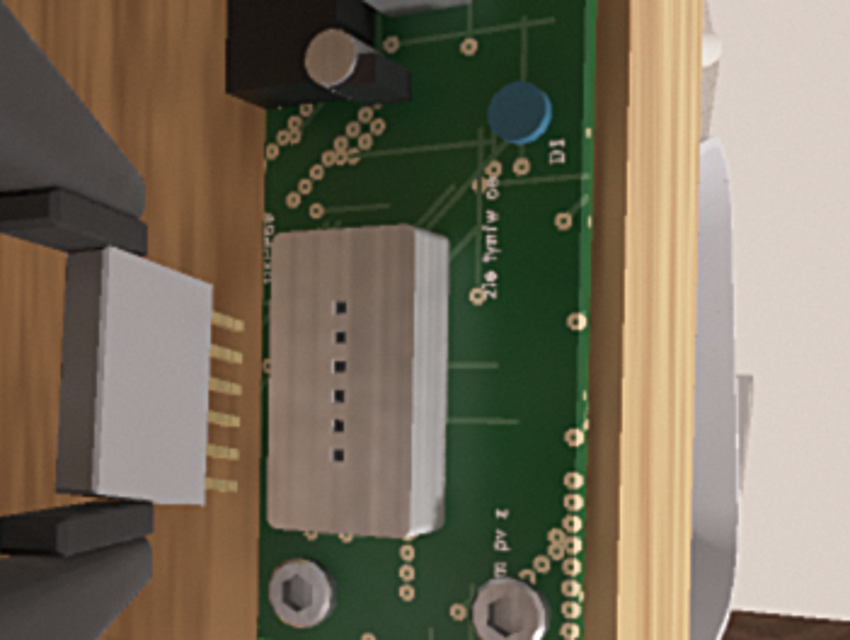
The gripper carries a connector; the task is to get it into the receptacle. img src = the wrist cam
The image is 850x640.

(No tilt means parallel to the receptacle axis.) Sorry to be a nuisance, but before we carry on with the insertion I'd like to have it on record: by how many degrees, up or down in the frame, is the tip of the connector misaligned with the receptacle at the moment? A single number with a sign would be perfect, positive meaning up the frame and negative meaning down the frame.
-6.7°

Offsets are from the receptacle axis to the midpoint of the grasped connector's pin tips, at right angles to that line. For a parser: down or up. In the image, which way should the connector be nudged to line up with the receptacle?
up

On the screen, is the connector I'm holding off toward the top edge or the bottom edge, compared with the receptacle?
bottom

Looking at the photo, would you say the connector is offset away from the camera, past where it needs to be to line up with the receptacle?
Yes

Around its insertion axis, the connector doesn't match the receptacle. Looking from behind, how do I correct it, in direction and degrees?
Clockwise by 2.4°

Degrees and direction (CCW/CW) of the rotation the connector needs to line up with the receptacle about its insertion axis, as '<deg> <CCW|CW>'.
2.4 CW
